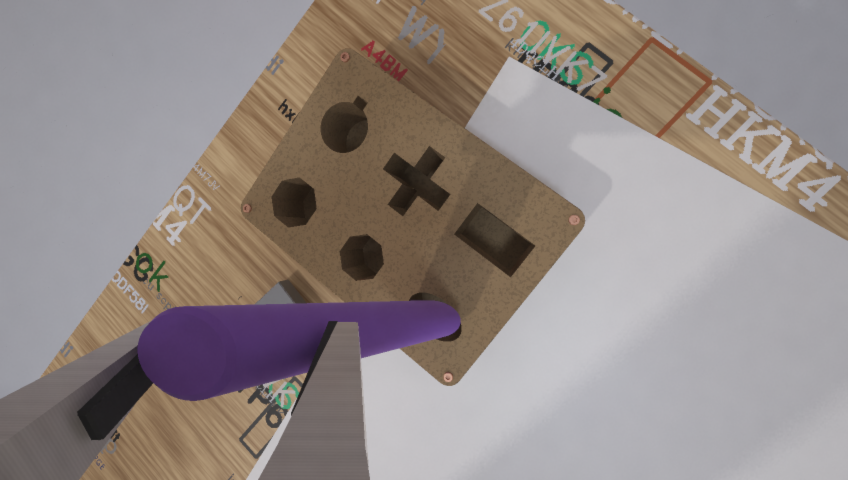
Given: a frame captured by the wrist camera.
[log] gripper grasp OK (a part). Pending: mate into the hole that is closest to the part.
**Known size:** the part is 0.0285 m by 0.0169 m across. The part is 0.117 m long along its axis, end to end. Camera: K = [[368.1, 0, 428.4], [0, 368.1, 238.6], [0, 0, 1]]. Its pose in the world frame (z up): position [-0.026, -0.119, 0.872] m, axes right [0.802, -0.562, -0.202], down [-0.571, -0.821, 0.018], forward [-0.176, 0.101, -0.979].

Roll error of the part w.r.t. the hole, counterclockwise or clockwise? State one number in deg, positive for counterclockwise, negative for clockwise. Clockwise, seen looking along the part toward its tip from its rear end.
36.0
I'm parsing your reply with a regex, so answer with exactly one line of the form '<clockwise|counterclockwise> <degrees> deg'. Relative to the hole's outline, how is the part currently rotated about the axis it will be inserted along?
counterclockwise 36.0 deg
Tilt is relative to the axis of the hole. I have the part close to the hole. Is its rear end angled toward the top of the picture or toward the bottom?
Top
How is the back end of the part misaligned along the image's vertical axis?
Tilted up
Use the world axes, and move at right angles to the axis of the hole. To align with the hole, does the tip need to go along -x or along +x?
-x
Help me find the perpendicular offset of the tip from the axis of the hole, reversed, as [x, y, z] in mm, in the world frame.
[-0.8, -0.3, 0.0]
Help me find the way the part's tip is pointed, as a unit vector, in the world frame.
[0.09, -0.26, -0.96]
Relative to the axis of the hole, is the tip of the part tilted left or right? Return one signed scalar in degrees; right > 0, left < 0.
13.0
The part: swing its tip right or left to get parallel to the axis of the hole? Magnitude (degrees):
13.0° left
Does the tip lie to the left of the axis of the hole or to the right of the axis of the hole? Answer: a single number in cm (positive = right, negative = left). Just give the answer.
0.05
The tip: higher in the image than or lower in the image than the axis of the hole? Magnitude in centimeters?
0.07 cm higher
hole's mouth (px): [434, 316]
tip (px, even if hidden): [432, 318]
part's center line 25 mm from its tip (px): [408, 321]
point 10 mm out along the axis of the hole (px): [430, 321]
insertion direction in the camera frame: [0.20, -0.02, 0.98]
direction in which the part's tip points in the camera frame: [0.41, 0.14, 0.90]
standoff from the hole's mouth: 0.63 cm
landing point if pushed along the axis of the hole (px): [435, 315]
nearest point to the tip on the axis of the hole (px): [431, 319]
